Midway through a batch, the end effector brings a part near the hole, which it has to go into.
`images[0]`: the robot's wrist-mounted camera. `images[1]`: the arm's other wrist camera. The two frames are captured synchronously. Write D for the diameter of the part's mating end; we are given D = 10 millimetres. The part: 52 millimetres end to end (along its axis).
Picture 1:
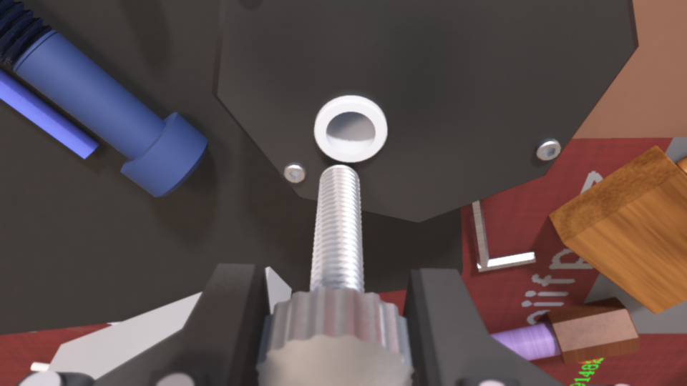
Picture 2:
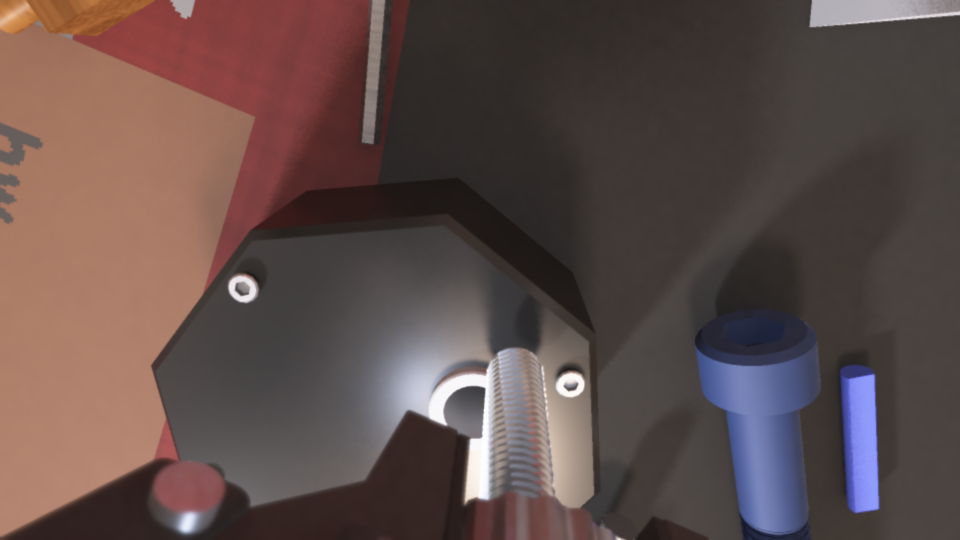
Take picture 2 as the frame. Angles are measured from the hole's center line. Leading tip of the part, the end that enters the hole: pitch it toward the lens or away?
Away
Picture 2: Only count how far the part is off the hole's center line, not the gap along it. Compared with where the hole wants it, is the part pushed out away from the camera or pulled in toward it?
Pulled in
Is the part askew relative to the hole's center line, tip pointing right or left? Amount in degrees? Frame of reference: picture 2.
right, 1 degree
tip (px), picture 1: (339, 180)
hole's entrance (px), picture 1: (350, 133)
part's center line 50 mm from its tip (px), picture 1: (335, 368)
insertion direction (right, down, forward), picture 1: [0.02, -0.63, 0.77]
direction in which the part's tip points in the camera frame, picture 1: [0.01, -0.59, 0.80]
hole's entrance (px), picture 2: (473, 412)
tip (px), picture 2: (515, 370)
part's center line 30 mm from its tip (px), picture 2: (517, 488)
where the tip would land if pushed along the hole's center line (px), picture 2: (514, 364)
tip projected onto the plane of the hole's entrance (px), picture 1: (339, 175)
